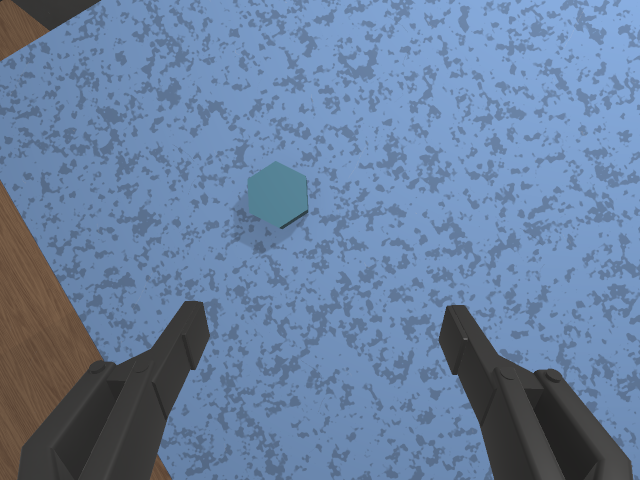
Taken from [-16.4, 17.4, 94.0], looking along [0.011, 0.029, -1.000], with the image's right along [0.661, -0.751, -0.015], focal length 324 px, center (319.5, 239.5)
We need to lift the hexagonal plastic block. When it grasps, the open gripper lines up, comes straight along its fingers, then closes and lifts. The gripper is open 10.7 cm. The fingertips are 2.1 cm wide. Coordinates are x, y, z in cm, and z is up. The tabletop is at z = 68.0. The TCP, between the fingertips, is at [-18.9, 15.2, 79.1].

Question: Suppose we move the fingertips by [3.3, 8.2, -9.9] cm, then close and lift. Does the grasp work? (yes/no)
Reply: yes

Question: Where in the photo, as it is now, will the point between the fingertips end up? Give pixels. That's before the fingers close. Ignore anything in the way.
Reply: [272, 188]
